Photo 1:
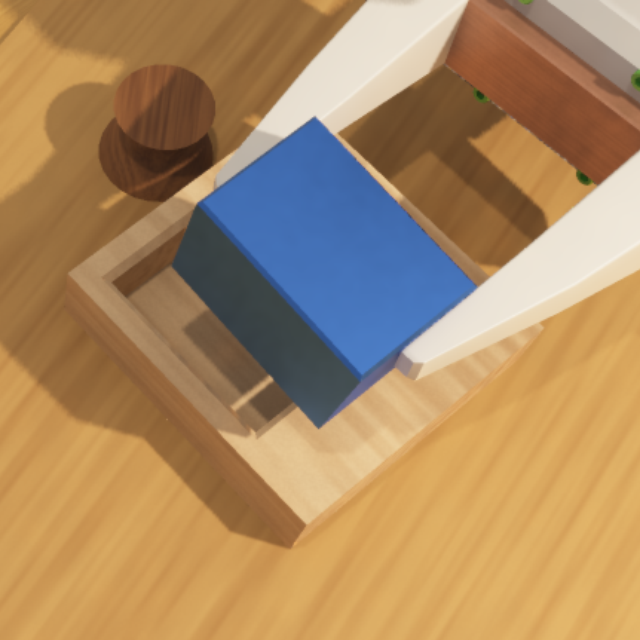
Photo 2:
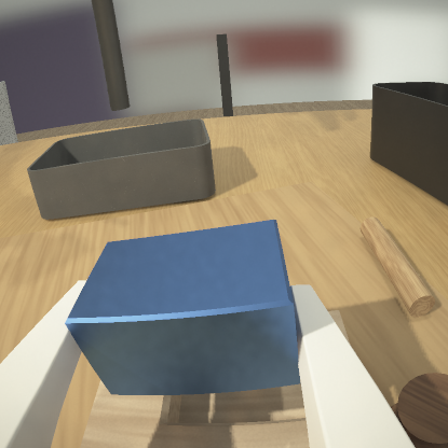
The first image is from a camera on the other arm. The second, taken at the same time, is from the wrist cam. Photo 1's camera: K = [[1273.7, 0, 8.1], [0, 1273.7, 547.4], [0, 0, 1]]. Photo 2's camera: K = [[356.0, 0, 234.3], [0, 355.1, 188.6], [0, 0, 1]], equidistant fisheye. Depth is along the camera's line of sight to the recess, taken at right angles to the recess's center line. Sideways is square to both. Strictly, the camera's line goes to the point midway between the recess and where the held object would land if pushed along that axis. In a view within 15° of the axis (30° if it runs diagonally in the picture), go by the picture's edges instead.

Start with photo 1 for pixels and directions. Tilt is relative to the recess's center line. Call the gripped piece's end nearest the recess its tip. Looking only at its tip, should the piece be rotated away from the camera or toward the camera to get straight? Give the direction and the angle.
Toward the camera, 3°
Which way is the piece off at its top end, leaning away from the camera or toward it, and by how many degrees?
Toward the camera, 3°
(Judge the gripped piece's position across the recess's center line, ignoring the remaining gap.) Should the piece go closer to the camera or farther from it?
Farther
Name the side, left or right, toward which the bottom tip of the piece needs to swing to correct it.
right
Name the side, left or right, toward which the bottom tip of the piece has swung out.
left
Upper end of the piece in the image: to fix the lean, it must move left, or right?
left
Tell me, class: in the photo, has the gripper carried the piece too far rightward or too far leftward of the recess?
It has carried it too far rightward.
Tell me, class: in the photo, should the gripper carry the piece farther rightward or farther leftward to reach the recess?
It should carry it farther leftward.
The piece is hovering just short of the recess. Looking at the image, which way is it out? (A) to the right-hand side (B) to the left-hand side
A
